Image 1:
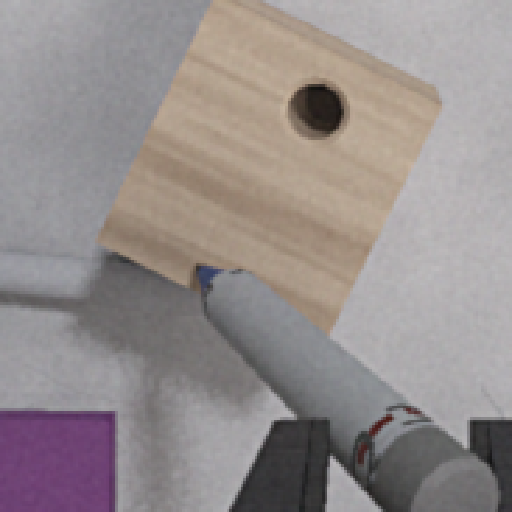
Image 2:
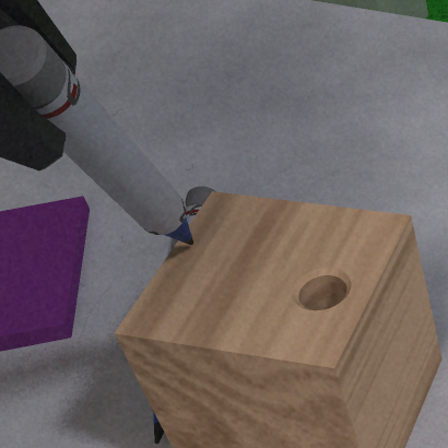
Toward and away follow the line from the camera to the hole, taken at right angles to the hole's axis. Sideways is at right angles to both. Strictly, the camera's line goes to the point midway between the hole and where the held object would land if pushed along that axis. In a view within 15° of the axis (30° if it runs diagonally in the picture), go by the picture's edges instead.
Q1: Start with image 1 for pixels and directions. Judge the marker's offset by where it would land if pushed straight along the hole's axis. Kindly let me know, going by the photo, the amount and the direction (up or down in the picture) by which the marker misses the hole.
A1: Down, 33.0 mm

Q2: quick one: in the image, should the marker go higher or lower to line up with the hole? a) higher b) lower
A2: a

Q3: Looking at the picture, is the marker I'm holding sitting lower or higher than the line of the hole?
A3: lower

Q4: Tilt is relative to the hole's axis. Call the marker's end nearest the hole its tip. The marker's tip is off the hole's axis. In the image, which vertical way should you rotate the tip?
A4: Down

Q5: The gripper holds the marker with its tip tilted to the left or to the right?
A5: The tip is tilted to the left.

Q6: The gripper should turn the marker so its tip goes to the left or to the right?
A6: So the tip goes to the right.

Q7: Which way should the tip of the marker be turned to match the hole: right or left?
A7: Right

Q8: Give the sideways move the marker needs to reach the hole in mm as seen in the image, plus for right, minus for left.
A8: +25.0 mm

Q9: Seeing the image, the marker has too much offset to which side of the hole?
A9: The left

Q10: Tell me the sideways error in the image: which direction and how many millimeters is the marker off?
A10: Left, 25.0 mm
